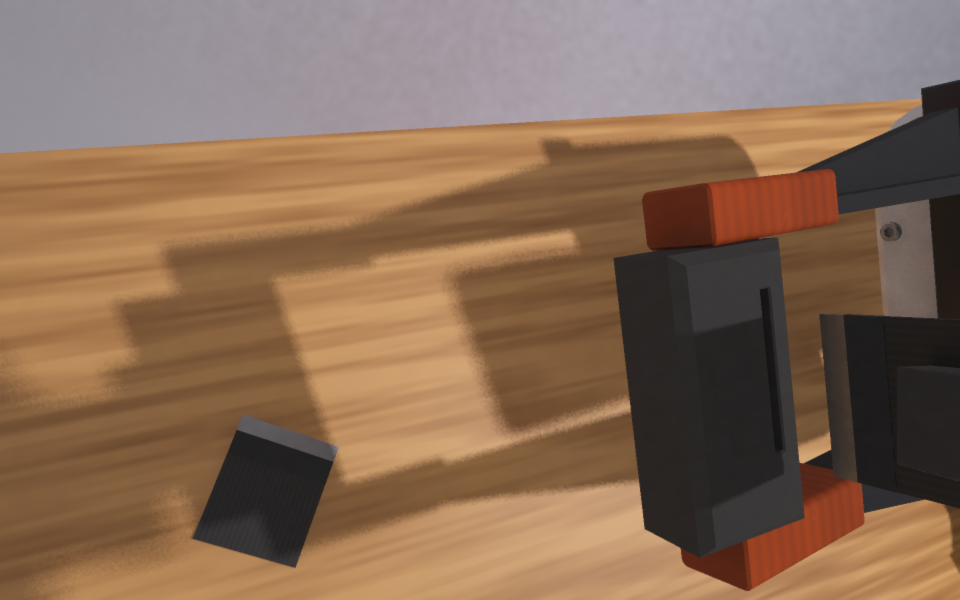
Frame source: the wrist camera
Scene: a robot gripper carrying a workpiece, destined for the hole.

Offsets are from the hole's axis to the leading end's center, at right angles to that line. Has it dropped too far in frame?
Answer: Yes
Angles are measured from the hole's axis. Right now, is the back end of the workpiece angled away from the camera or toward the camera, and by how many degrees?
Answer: Away from the camera, 4.9 degrees
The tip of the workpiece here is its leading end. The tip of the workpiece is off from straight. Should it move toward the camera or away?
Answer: away
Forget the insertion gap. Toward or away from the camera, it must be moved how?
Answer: Toward the camera
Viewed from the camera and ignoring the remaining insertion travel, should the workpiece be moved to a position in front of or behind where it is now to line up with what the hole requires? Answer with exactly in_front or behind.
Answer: in_front
